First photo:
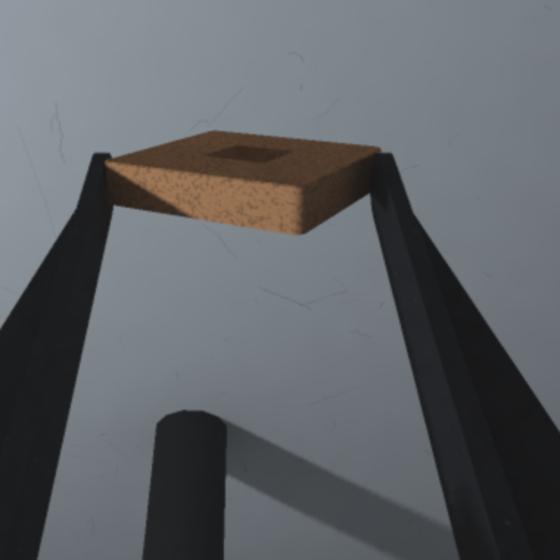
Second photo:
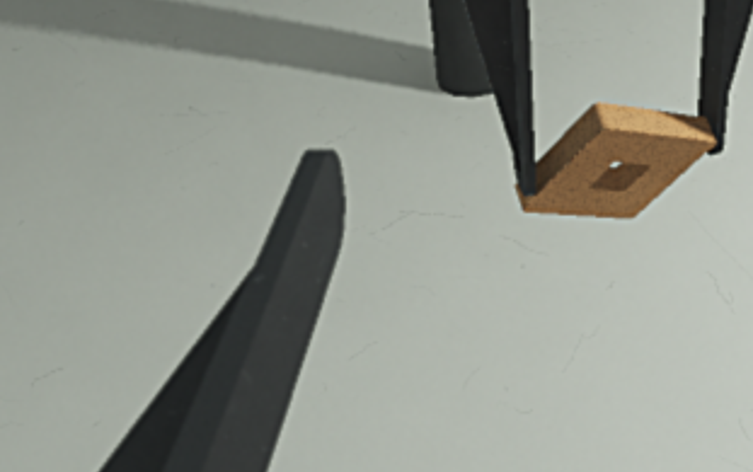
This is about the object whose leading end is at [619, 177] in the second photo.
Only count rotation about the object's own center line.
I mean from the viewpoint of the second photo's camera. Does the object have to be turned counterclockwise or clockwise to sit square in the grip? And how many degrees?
counterclockwise, 29°

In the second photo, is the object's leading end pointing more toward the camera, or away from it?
toward
